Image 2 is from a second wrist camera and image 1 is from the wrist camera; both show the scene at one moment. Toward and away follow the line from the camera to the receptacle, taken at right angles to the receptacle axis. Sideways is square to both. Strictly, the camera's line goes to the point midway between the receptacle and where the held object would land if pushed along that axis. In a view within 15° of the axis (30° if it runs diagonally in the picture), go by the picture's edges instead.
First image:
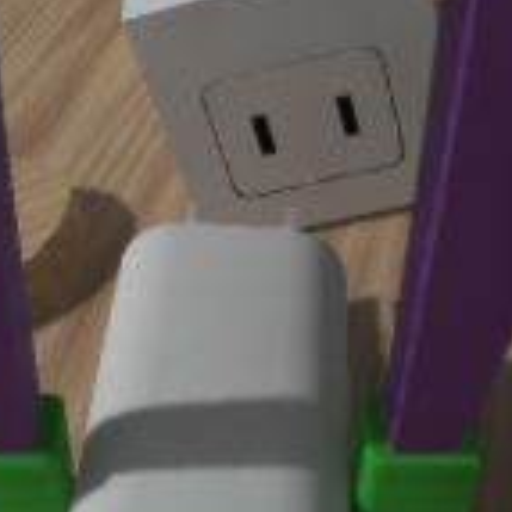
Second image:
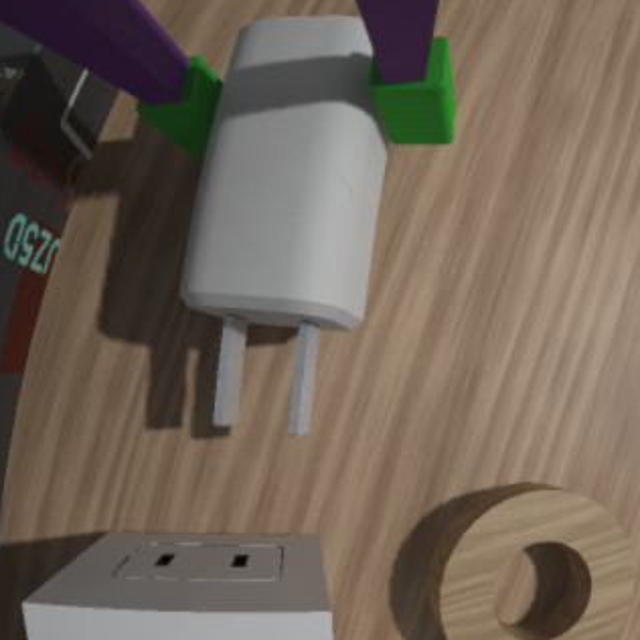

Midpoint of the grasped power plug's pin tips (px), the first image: (241, 222)
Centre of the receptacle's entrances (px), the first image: (305, 125)
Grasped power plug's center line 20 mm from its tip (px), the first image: (232, 319)
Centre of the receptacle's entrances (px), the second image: (202, 560)
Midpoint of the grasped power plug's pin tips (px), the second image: (261, 430)
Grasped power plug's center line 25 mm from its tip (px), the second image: (279, 272)
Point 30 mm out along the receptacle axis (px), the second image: (198, 373)
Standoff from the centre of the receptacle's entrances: 2.12 cm
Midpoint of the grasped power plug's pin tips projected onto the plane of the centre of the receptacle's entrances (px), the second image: (264, 561)
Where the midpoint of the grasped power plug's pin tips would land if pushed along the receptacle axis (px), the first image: (236, 139)
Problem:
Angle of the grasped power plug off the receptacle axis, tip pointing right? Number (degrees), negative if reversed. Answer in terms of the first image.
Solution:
5
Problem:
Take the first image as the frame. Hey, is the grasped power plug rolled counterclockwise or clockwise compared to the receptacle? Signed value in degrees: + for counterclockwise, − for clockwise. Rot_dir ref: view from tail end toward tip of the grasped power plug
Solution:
-17
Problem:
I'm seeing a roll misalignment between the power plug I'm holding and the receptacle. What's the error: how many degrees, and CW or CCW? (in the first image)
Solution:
17° CW
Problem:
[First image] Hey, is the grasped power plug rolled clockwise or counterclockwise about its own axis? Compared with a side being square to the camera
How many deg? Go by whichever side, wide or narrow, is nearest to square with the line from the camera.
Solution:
3° counterclockwise
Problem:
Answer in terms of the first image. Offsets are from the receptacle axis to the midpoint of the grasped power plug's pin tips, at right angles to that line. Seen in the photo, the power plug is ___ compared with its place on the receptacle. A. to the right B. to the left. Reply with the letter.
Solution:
B
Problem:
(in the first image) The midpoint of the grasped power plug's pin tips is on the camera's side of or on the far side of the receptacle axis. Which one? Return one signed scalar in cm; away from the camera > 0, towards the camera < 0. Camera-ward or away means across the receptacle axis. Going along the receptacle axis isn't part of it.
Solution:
0.14
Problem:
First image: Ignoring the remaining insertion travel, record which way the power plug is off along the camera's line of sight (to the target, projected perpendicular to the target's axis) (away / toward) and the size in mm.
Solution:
Away, 1.4 mm
